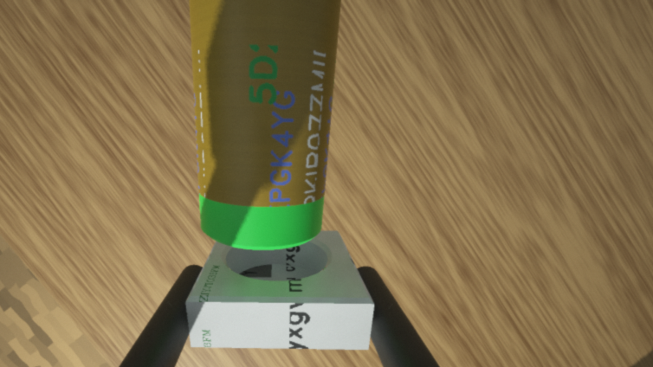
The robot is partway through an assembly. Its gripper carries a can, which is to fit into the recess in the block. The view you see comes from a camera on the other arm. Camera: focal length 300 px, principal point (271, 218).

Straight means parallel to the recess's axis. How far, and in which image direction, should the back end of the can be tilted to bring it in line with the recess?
1.8° to the left

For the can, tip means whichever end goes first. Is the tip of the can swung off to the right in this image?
No.

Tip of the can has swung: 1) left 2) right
1

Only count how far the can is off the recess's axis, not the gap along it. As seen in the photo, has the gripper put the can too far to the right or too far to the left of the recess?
It has put it too far to the left.

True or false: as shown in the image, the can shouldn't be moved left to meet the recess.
True

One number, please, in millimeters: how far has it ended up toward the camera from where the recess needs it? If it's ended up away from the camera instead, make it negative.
+18.9 mm
